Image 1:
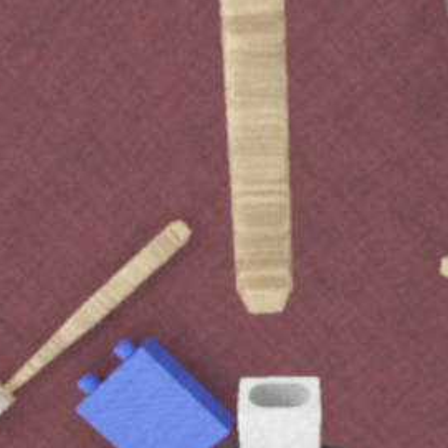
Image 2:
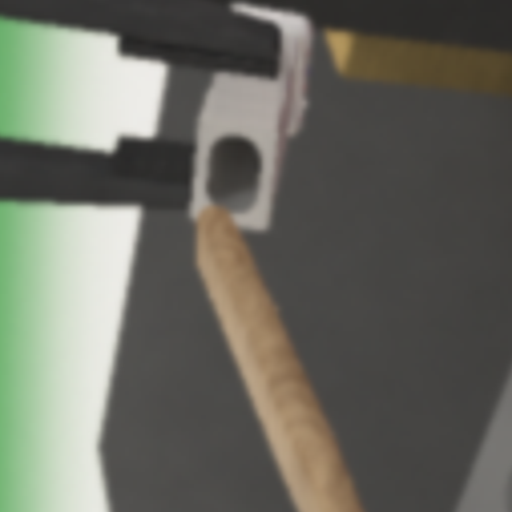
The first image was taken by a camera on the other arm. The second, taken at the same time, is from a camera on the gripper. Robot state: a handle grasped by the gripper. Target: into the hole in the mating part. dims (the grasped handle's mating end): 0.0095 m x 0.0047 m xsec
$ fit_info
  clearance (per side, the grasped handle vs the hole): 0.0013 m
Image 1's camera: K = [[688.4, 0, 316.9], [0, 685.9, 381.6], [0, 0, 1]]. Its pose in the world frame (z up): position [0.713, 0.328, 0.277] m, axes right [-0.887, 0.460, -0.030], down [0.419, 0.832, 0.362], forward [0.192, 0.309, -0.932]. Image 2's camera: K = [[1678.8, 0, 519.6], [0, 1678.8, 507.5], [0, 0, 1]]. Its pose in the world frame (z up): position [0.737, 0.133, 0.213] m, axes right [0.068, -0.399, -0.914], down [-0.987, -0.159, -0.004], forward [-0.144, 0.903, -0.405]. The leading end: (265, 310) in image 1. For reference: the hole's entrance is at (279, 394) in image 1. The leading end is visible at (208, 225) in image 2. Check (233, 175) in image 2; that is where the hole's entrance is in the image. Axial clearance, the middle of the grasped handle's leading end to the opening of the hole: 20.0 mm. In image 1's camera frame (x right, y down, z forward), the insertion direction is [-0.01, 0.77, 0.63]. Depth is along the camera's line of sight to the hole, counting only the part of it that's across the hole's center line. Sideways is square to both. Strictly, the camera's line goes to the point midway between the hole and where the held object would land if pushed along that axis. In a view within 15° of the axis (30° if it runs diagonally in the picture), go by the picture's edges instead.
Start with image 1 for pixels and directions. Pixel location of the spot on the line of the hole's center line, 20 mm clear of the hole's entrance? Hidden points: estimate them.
(277, 307)
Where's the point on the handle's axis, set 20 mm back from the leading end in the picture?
(260, 191)
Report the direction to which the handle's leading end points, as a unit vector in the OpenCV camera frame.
[0.02, 0.94, 0.35]
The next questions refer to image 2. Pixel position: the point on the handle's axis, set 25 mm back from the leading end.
(250, 323)
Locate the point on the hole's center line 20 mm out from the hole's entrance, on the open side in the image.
(215, 240)
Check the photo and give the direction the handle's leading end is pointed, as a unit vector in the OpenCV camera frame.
[-0.34, -0.58, 0.74]
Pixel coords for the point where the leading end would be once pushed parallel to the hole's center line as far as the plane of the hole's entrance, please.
(227, 161)
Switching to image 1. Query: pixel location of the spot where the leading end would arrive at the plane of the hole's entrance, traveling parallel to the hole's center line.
(269, 398)
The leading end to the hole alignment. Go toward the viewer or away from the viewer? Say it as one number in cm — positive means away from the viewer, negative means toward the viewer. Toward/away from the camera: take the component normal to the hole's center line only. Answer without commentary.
0.1
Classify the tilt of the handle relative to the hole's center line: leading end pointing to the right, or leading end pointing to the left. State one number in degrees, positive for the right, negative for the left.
0
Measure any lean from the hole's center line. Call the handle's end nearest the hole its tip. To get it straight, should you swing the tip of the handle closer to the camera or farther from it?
farther
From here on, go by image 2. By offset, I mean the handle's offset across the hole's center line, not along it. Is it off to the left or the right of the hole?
left
